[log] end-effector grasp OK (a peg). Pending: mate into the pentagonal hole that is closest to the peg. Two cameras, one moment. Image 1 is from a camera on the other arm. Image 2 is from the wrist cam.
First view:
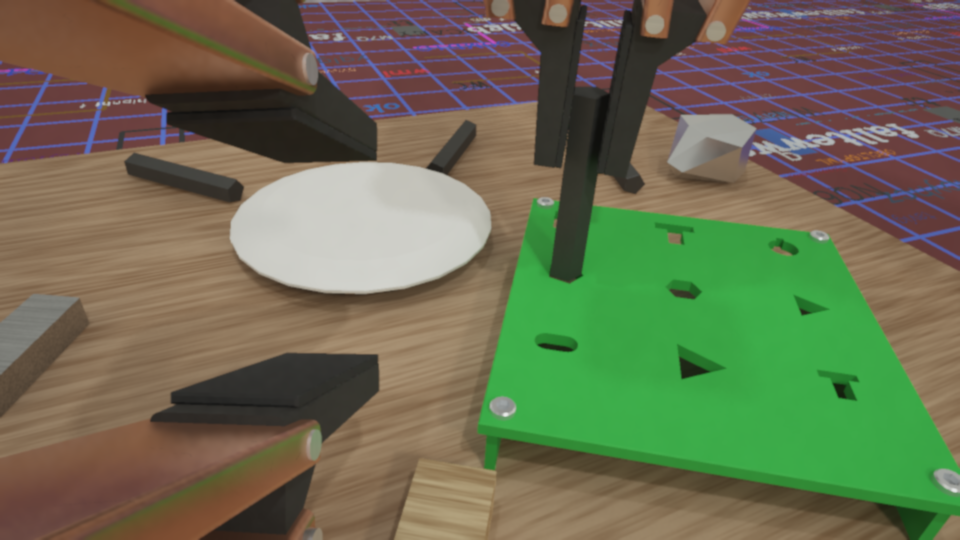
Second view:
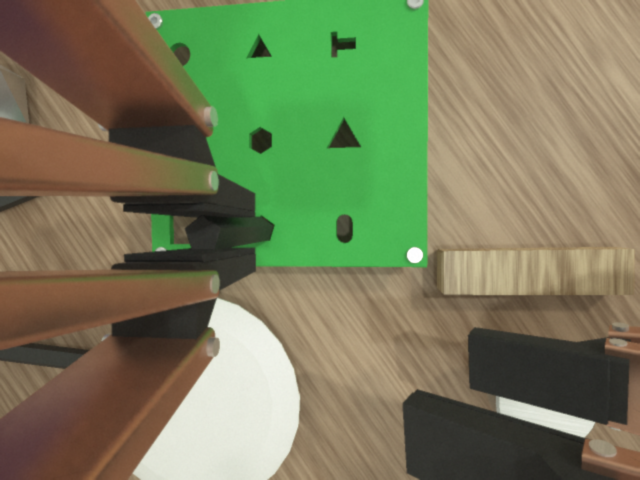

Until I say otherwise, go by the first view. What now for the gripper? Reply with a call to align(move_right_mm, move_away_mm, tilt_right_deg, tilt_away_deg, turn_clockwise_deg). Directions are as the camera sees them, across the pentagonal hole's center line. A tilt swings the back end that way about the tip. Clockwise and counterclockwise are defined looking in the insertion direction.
align(0.2, -0.1, 0, 0, 0)
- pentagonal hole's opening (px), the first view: (564, 273)
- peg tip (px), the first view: (564, 272)
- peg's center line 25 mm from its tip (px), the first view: (573, 208)
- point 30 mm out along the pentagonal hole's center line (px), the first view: (576, 195)
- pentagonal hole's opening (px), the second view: (261, 229)
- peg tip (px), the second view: (261, 229)
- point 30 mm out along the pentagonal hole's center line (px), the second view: (240, 230)
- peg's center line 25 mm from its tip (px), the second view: (243, 231)
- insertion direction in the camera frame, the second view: [0.13, -0.05, 0.99]
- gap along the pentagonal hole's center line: 0 mm
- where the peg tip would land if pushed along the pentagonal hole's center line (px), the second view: (261, 229)
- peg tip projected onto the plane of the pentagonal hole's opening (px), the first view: (564, 272)
